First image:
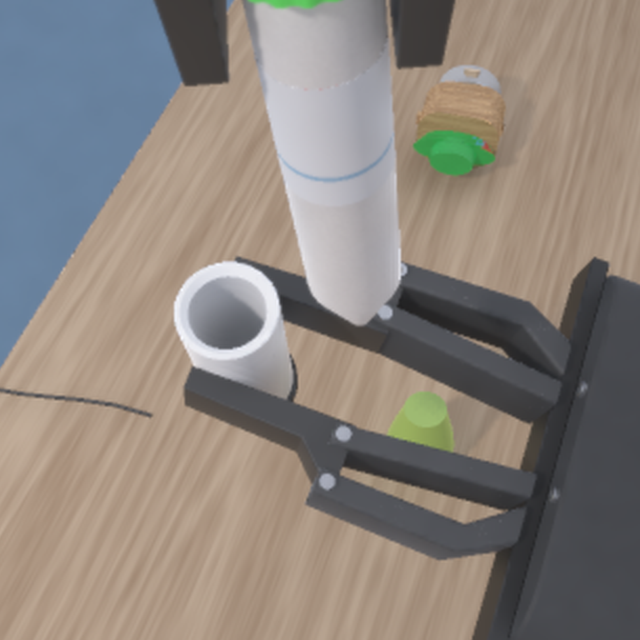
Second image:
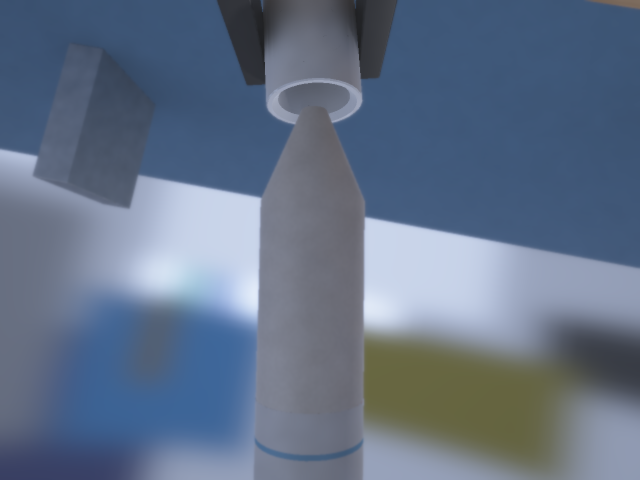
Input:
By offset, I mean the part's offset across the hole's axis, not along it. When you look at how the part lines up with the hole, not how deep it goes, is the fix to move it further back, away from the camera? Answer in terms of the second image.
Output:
Yes
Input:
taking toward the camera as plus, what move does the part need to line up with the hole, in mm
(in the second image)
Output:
-40.0 mm
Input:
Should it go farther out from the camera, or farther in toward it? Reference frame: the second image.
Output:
Farther out from the camera, 40.0 mm.
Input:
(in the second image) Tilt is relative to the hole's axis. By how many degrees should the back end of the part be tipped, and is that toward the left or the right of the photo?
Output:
4°, toward the right.
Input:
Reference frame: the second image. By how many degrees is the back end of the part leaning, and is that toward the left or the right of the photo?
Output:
4°, toward the left.
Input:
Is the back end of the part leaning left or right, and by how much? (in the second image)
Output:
Left, 4°
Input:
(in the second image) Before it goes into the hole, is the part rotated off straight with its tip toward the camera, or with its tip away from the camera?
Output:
It's rotated with its tip toward the camera.
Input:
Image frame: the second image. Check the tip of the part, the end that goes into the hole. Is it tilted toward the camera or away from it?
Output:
Toward the camera
